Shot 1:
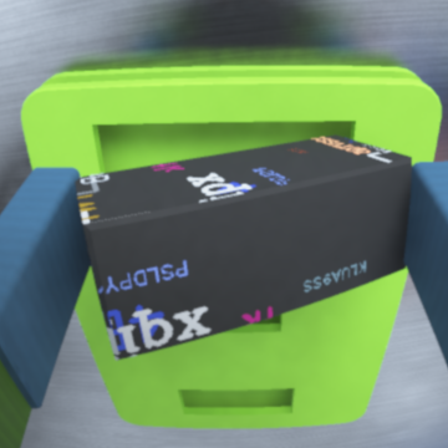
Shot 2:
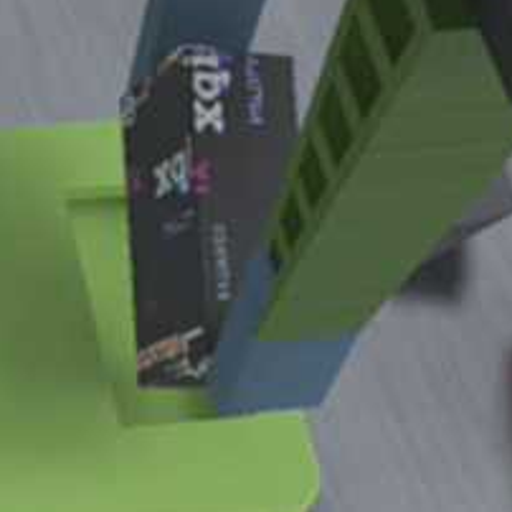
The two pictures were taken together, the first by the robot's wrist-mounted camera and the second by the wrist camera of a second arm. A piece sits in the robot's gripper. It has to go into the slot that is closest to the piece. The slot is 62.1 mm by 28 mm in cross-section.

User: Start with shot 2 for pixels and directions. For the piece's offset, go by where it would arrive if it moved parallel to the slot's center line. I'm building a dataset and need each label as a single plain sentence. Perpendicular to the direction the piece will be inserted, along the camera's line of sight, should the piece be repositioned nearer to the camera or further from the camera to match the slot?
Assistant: It should be repositioned nearer to the camera.

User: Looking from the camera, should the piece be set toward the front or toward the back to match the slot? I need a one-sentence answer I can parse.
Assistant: It should be set toward the front.

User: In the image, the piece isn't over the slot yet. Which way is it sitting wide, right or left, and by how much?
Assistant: Right, 1.3 mm

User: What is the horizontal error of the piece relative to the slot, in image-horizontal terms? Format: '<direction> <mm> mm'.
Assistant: right 1.3 mm

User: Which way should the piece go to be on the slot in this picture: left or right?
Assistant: left

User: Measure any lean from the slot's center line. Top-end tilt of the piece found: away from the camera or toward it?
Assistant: The top end is tilted 16° toward the camera.

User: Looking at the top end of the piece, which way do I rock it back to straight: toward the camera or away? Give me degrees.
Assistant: Away from the camera, 16°

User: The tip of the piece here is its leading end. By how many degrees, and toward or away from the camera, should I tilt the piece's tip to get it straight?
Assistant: 16 degrees, toward the camera.

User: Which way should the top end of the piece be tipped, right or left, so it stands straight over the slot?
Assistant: It should be tipped left.

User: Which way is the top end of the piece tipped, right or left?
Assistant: It's tipped right.
